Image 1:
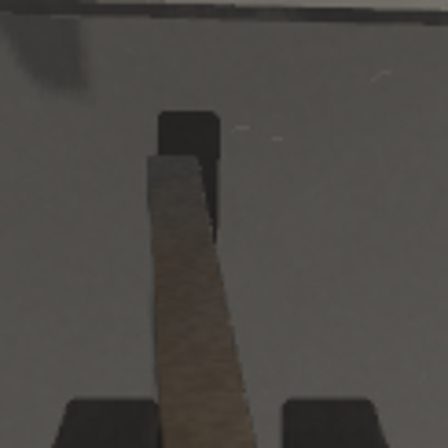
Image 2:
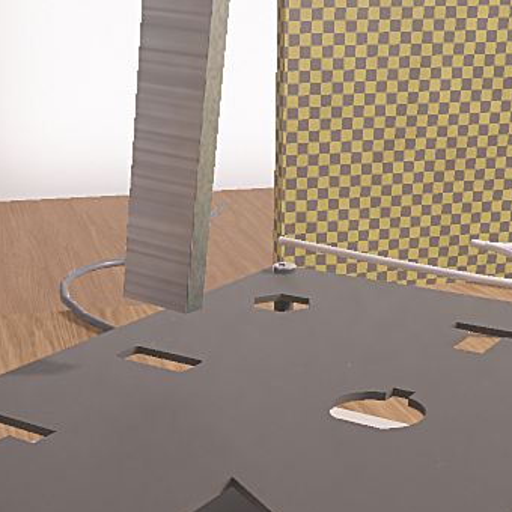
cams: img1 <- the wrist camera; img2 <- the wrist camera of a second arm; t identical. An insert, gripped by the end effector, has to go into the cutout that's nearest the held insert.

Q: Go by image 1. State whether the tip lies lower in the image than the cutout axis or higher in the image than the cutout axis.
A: lower

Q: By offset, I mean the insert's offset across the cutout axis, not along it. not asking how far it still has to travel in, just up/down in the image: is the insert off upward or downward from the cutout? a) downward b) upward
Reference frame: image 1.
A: a

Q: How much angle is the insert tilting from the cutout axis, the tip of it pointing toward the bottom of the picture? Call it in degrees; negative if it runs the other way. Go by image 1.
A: -4

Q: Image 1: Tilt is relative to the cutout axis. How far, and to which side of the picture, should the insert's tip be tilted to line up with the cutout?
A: 4° to the right

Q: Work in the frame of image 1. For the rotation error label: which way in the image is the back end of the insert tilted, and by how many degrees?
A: Right, 4°

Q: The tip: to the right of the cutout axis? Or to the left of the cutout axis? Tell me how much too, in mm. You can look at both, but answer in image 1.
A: 1.3 mm left

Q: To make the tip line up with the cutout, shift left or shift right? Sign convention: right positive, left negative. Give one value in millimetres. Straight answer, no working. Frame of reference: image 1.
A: 1.3
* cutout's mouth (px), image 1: (187,180)
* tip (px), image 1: (172,219)
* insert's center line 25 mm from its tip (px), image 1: (180,299)
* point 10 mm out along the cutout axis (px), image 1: (185,196)
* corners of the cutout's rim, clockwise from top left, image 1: (157,109), (220,111), (217,249), (154,247)
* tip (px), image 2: (162,302)
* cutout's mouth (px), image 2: (158,358)
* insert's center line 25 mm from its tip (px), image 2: (172,167)
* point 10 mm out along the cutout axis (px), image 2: (157,308)
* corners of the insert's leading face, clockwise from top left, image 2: (122,296), (139,291), (202,308), (185,314)
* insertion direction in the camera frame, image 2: [0.01, 0.93, 0.37]
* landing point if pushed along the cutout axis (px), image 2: (163,362)
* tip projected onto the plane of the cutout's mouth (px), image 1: (176,198)
